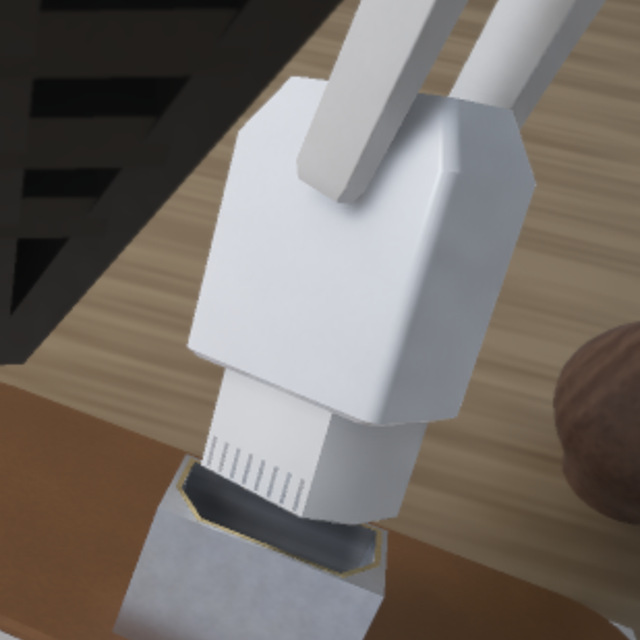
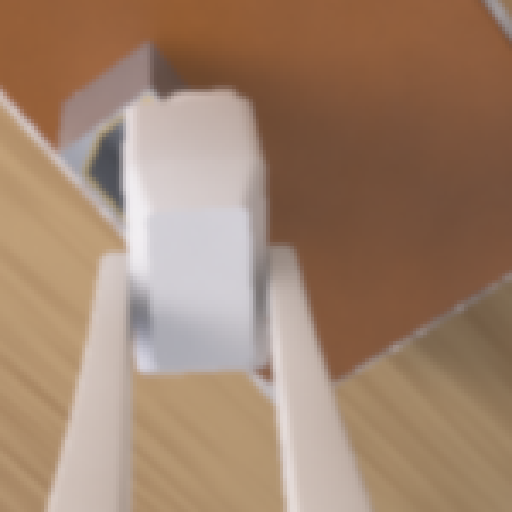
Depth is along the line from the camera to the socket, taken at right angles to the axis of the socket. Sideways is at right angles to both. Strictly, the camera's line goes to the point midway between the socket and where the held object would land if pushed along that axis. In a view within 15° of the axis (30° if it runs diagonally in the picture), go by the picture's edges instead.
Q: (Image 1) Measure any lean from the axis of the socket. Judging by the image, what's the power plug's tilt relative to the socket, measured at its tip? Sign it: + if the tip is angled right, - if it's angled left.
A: 7°
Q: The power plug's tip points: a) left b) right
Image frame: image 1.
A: b
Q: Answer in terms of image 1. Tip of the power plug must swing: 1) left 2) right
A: 1
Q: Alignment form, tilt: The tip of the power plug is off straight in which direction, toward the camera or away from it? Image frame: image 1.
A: The tip is off straight by 5° toward the camera.
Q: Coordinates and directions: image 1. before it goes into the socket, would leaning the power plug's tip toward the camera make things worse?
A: yes
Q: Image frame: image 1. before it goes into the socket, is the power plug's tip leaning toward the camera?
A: yes
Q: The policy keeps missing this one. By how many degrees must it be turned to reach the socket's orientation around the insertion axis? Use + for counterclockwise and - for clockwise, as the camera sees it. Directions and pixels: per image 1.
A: 35°
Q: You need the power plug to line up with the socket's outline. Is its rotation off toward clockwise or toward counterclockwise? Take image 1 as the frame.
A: It's off toward clockwise.
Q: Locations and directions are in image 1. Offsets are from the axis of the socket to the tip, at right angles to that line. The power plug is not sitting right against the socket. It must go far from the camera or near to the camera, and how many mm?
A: Near to the camera, by 5 mm.
